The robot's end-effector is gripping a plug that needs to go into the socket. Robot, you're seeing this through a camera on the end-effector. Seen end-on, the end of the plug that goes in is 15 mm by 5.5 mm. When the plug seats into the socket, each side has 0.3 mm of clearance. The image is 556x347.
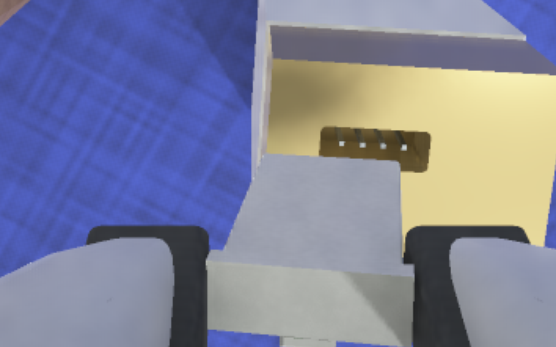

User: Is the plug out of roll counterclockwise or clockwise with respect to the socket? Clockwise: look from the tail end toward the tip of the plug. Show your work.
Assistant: Across its tip, its midline runs from [262, 175] to [399, 184]
Matched to the socket, that would run from [262, 171] to [399, 188]
So it's rolled about 3° counterclockwise
Answer: Counterclockwise
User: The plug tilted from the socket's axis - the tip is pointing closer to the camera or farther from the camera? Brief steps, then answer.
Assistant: Tip at [329, 180]
20 mm back along its center line: [314, 265]
If it were straight, that would be at [350, 275]
The difference has a component of 18.1 px closer to the camera
At about 10.51 px/mm, that's 18.1 / 10.51 = 1.7 mm
Its tail end leans asin(1.7 / 20) = 5° that way, so its tip points farther from the camera
Answer: Farther
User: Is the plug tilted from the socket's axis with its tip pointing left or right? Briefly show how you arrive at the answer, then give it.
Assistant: Tip at [329, 180]
20 mm back along its center line: [314, 265]
If it were straight, that would be at [350, 275]
The difference has a component of 31.8 px left
At about 11.48 px/mm, that's 31.8 / 11.48 = 2.8 mm
Its tail end leans asin(2.8 / 20) = 8° that way, so its tip points right
Answer: Right
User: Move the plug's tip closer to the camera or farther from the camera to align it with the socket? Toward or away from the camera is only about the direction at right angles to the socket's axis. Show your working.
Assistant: Tip at [329, 180], socket at [374, 149]
Gap along the axis ≈ 27.1 mm
Pushed straight in, it lands at [312, 99]
Its miss has a component of 65.2 px closer to the camera
Scale that way ≈ 6.7 px/mm
Offset = 65.2 / 6.7 = 9.7 mm
Answer: Farther
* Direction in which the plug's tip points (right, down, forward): [0.16, -0.17, 0.97]
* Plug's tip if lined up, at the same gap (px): [409, 242]
